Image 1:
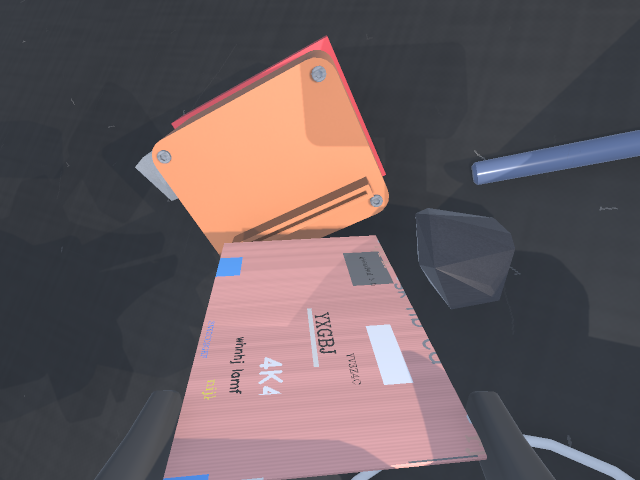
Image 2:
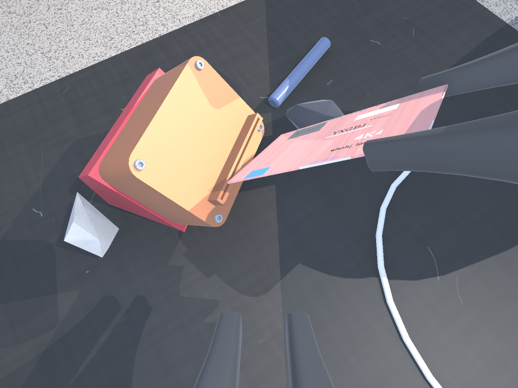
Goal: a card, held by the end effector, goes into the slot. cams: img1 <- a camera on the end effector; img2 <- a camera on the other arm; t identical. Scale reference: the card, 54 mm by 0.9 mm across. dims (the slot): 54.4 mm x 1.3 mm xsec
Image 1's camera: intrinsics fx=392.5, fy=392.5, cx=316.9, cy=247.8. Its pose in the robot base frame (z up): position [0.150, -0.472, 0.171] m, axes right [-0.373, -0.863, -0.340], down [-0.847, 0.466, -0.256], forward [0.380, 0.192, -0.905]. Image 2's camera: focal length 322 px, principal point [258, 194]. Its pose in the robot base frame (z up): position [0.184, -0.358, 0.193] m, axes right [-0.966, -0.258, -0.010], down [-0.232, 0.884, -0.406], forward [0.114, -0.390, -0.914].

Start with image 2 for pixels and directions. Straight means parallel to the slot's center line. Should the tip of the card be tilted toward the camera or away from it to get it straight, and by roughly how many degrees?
Away from the camera, 4°

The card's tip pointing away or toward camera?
toward

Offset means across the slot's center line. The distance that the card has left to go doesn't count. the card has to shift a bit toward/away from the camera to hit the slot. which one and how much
toward, 1.6 mm

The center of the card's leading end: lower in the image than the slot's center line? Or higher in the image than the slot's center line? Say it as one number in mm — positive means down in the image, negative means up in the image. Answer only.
+1.5

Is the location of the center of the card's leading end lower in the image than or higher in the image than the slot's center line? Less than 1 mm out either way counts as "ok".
Lower

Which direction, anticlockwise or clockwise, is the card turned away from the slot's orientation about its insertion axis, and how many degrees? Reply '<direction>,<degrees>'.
clockwise,26
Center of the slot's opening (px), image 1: [299, 222]
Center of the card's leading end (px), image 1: [301, 240]
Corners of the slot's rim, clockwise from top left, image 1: [239, 247], [362, 192], [364, 195], [241, 250]
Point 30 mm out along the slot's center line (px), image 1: [295, 265]
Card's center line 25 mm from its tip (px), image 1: [305, 277]
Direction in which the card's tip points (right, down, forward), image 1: [-0.09, -0.46, 0.88]
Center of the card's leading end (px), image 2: [257, 156]
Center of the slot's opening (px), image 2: [241, 156]
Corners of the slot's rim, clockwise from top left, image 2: [257, 118], [259, 120], [223, 198], [221, 197]
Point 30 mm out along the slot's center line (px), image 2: [283, 149]
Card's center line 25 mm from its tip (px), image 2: [295, 146]
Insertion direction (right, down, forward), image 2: [-0.70, 0.03, 0.71]
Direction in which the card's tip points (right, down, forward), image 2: [-0.74, 0.11, 0.66]
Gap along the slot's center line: 10.2 mm
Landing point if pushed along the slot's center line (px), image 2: [244, 158]
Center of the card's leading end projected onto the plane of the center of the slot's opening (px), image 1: [302, 227]
